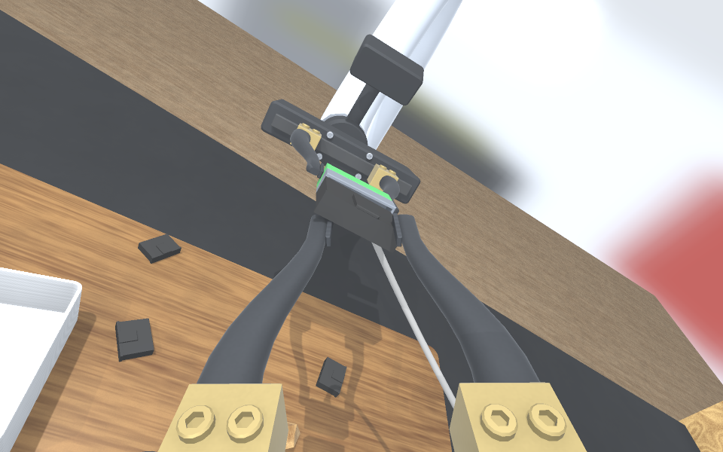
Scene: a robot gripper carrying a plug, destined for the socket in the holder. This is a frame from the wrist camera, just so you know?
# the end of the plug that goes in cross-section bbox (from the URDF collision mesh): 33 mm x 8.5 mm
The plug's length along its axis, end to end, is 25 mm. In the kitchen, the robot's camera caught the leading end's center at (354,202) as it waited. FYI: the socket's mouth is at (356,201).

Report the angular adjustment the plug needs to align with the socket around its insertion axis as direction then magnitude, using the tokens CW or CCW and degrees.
CCW 3
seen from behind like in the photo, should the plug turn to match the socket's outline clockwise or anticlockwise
anticlockwise
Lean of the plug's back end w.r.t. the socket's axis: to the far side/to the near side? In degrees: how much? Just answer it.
far side, 1 degree
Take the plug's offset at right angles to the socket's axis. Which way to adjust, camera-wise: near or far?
Far.
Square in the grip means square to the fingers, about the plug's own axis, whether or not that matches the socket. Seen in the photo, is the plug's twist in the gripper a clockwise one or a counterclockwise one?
It's a clockwise twist.
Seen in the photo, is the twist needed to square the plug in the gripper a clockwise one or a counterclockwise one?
It's a counterclockwise twist.
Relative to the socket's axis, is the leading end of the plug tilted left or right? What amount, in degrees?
left, 1 degree
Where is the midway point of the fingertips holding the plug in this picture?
(362,217)
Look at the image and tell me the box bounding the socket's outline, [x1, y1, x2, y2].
[319, 176, 392, 224]
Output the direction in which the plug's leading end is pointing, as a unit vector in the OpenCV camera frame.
[-0.11, -0.37, 0.92]
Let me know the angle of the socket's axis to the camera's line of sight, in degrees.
17 degrees
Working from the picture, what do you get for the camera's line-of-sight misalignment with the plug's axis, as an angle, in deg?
19 degrees
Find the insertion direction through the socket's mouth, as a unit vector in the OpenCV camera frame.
[-0.09, -0.35, 0.93]
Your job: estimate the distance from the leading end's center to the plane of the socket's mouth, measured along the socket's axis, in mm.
8 mm
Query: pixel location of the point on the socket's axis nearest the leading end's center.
(358,207)
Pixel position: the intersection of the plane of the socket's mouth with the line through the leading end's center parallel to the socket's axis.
(352,197)
